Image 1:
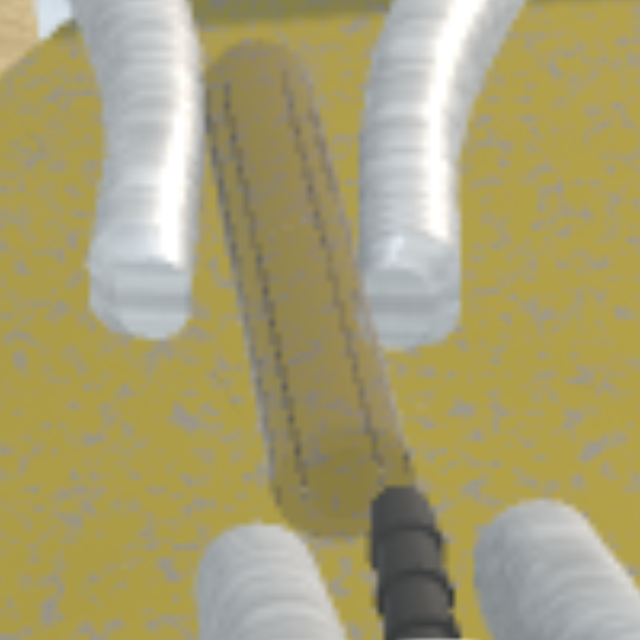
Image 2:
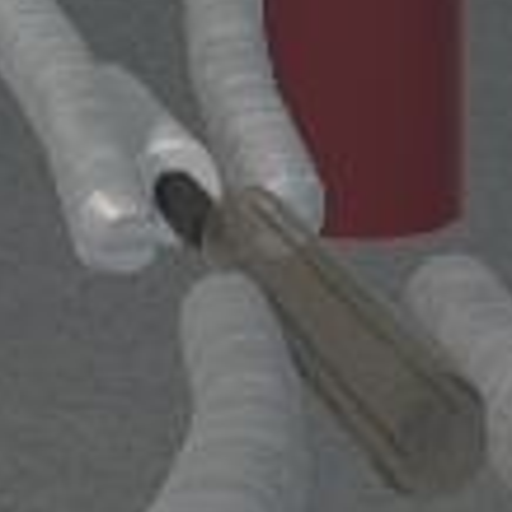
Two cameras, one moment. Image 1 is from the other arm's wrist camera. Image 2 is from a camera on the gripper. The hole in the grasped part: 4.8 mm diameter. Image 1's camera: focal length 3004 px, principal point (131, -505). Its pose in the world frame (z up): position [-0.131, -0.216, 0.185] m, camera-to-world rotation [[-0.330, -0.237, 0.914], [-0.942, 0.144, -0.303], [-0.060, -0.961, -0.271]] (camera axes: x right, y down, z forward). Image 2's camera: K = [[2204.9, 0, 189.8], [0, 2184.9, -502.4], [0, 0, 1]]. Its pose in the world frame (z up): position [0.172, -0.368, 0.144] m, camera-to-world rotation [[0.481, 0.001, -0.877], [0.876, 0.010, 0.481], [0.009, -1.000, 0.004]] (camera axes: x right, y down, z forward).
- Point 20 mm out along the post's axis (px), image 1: (365, 297)
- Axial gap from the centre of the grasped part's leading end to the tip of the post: 2.3 mm
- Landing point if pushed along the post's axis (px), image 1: (347, 511)
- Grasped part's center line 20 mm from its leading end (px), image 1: (300, 291)
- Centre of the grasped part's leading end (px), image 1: (343, 484)
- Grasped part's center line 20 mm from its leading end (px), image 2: (314, 307)
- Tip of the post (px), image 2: (206, 230)
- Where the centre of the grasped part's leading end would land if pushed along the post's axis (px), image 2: (241, 227)
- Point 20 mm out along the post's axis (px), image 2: (257, 290)
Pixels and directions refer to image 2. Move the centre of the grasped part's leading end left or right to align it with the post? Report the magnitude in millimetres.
3.0 mm left
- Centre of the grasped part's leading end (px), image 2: (247, 233)
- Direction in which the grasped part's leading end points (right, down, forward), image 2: [-0.23, 0.04, 0.97]
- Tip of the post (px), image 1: (400, 509)
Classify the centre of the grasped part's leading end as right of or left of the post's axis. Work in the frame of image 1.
Left
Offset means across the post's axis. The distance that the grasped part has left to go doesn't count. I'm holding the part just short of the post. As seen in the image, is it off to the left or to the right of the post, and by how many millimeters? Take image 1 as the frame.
To the left, 3.0 mm
